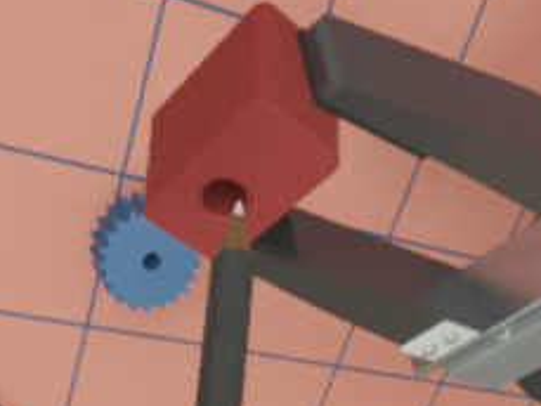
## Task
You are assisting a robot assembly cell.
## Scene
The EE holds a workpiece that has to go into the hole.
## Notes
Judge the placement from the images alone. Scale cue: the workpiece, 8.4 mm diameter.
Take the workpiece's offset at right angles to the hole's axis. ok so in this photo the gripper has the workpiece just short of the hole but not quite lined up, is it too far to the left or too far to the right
too far to the right

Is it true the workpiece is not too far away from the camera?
Yes

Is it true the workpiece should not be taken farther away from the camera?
No

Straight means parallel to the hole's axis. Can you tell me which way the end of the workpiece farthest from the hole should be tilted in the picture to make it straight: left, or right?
Right

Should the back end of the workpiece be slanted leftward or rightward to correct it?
It should be slanted rightward.
